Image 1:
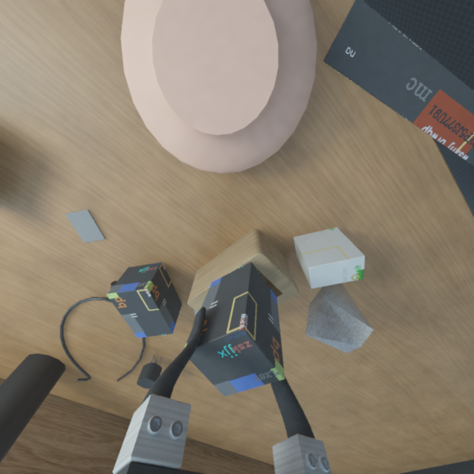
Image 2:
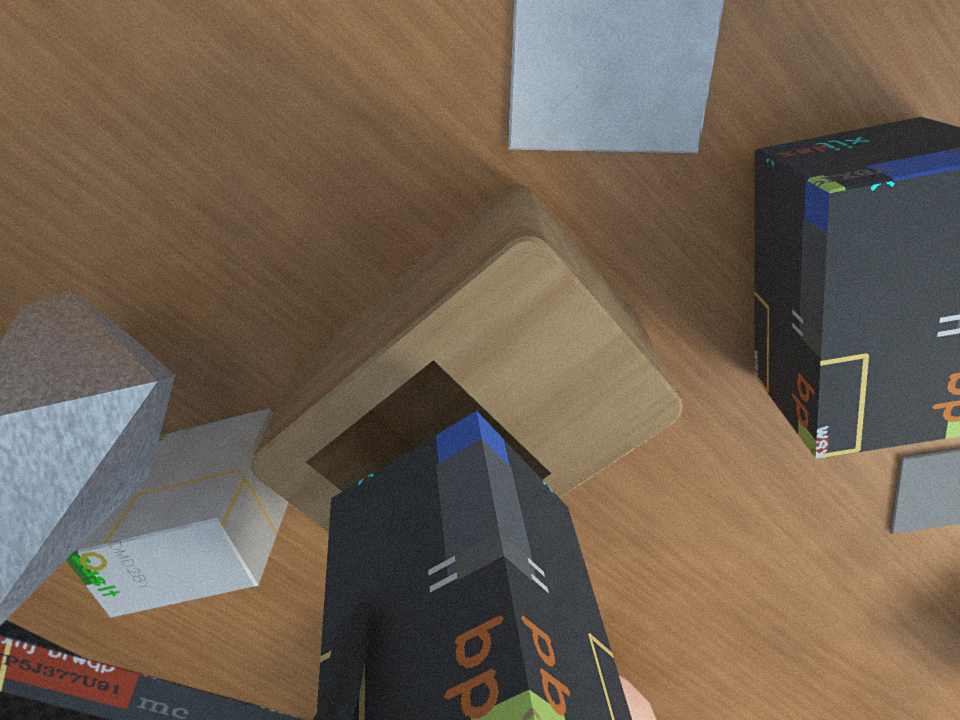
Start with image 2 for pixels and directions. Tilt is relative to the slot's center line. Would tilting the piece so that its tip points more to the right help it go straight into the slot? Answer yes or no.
yes
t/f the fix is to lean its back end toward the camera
true
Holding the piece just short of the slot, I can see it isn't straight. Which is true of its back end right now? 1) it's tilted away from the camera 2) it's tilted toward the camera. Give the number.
1
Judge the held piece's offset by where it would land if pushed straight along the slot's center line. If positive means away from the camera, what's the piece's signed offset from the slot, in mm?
+7 mm
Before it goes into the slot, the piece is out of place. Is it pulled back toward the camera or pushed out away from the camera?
Pushed out
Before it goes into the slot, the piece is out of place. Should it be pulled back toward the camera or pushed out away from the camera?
Pulled back
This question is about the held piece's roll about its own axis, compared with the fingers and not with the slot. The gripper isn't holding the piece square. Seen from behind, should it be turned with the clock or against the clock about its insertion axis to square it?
It should be turned against the clock.
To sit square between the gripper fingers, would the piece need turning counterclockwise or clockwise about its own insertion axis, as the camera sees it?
Counterclockwise
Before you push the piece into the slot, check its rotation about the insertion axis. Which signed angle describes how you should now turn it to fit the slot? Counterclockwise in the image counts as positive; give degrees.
+7°
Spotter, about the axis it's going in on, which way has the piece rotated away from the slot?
Clockwise
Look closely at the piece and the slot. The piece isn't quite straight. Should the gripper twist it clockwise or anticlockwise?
anticlockwise
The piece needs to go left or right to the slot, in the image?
Left
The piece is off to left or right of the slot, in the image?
Right
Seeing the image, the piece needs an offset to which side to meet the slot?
The left
